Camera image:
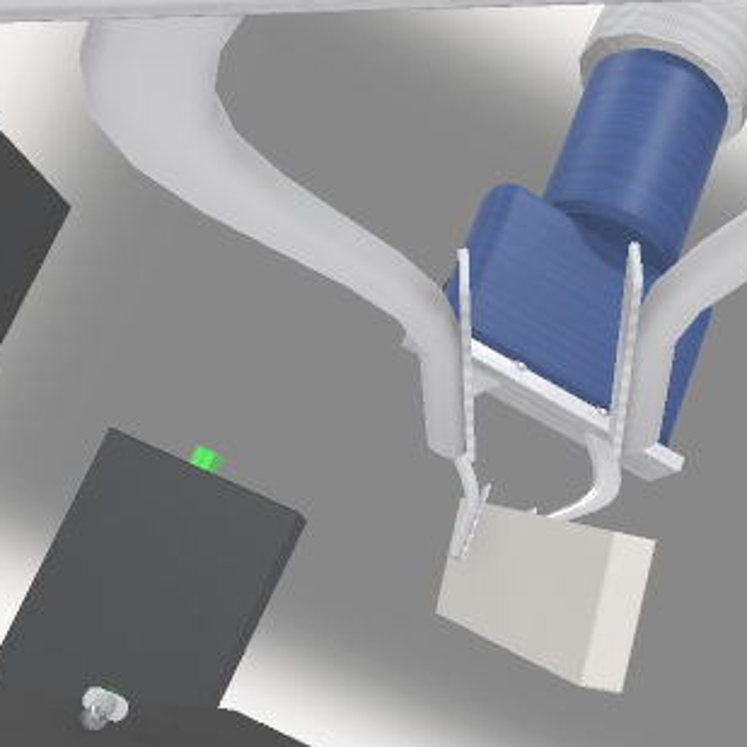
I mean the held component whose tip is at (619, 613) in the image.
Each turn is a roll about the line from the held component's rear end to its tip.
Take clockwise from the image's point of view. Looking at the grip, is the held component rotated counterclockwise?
Yes

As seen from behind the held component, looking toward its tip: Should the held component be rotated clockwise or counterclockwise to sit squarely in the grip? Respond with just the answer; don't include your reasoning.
Counterclockwise
